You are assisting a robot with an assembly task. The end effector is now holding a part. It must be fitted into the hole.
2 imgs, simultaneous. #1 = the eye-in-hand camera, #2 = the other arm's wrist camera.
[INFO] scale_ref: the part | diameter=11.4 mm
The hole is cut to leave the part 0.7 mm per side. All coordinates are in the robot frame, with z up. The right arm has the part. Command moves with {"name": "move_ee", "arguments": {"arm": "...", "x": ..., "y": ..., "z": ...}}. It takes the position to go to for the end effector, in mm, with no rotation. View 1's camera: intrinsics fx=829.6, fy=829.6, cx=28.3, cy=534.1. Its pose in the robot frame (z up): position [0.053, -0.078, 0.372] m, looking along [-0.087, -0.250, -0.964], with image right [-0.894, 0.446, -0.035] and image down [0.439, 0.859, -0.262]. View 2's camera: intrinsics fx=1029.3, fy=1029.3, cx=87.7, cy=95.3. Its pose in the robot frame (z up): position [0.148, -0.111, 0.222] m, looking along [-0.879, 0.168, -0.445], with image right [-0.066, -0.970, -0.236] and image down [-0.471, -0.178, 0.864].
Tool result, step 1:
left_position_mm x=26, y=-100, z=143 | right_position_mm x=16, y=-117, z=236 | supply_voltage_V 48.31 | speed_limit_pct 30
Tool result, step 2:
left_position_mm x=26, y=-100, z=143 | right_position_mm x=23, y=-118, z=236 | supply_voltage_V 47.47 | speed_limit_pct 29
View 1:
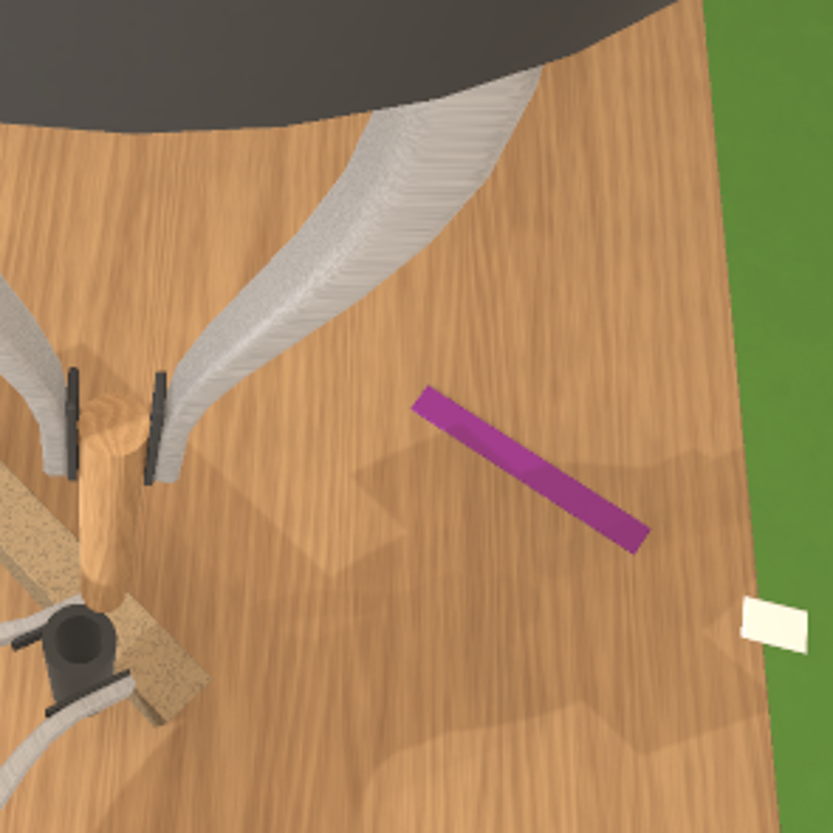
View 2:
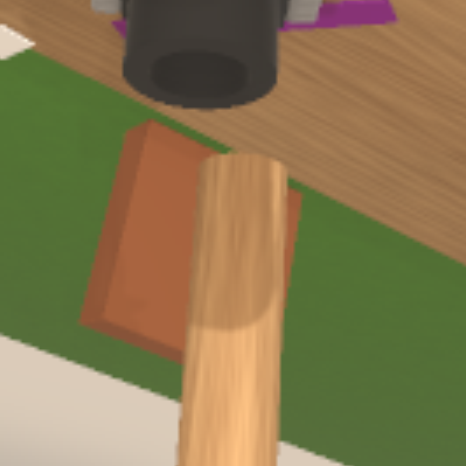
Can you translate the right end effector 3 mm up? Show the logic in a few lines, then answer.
Now at x=23, y=-118, z=236
Move by x=0, y=0, z=3
x: 23 + 0 = 23
y: -118 + 0 = -118
z: 236 + 3 = 239
So: {"name": "move_ee", "arguments": {"arm": "right", "x": 23, "y": -118, "z": 239}}
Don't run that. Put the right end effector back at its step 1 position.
{"name": "move_ee", "arguments": {"arm": "right", "x": 16, "y": -117, "z": 236}}
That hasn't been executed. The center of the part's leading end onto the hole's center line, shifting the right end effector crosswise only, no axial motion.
{"name": "move_ee", "arguments": {"arm": "right", "x": 33, "y": -112, "z": 237}}
